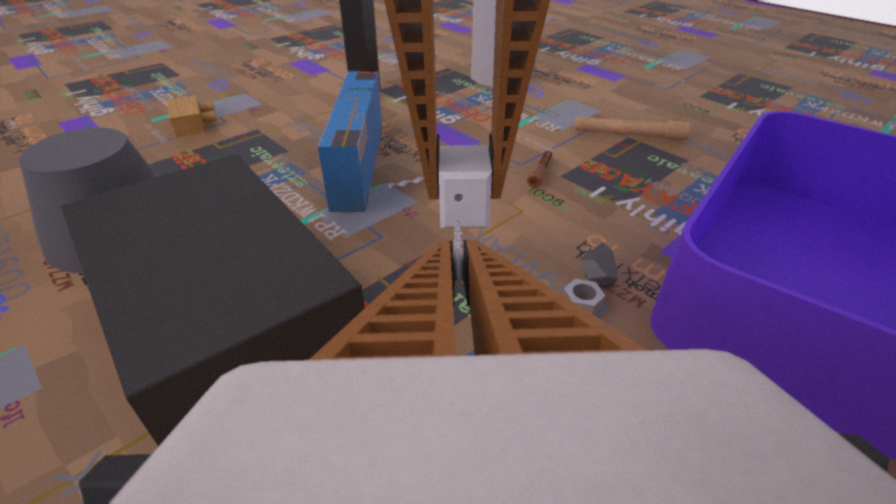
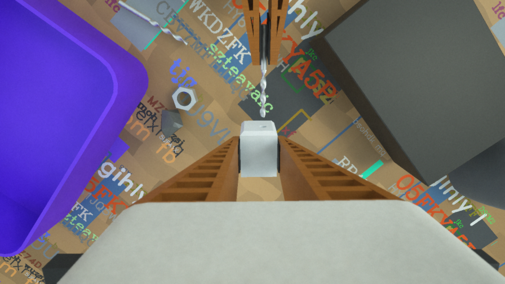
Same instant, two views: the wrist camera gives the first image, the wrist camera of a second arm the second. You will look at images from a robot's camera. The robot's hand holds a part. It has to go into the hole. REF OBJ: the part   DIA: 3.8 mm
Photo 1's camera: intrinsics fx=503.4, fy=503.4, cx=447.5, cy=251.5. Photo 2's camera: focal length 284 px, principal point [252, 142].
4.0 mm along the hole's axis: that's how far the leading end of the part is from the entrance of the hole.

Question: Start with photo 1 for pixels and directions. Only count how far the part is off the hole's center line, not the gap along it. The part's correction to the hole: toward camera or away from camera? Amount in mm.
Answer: Toward camera, 9.7 mm.

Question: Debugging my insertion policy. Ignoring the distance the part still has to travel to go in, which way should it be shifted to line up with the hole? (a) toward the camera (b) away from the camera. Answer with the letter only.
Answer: a

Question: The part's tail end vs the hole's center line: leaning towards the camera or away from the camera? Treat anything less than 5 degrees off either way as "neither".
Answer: towards

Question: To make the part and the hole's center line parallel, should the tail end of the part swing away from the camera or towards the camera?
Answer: away

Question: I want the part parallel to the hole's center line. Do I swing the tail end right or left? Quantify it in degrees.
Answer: 0 degrees

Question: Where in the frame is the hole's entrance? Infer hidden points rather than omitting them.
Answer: [458, 198]

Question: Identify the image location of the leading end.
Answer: [458, 222]

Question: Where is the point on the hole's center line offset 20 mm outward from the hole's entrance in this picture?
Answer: [459, 223]

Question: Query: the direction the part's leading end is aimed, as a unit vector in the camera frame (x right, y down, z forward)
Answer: [0.01, -0.41, 0.91]

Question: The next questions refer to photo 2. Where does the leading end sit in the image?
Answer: [262, 116]

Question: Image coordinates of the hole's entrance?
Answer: [262, 126]

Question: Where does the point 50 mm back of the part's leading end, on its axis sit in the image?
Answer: [264, 33]

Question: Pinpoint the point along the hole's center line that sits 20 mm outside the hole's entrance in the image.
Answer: [262, 93]

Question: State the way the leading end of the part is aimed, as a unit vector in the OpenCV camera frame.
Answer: [0.00, 0.86, 0.51]

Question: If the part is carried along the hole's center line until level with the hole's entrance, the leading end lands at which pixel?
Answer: [262, 122]

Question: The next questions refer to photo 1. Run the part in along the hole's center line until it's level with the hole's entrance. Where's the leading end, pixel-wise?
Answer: [458, 217]

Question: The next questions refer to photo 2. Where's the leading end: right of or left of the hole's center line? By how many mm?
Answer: left, 0.1 mm
